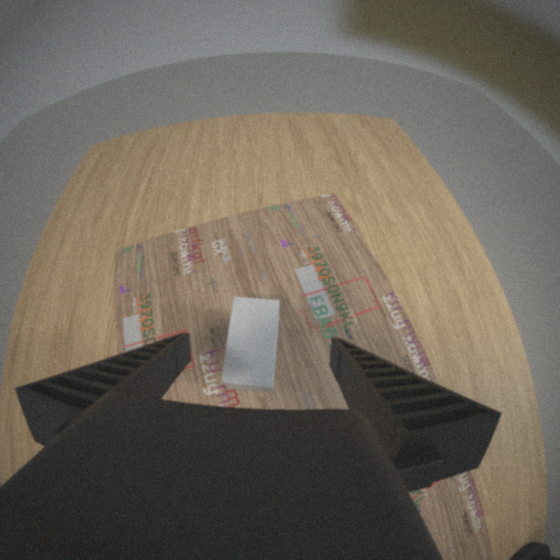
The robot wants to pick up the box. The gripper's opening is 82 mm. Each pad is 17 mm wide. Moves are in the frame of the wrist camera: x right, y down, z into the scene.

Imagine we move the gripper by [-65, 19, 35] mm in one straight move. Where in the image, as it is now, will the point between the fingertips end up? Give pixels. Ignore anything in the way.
[177, 359]

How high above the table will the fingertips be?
31 mm

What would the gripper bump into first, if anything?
The box
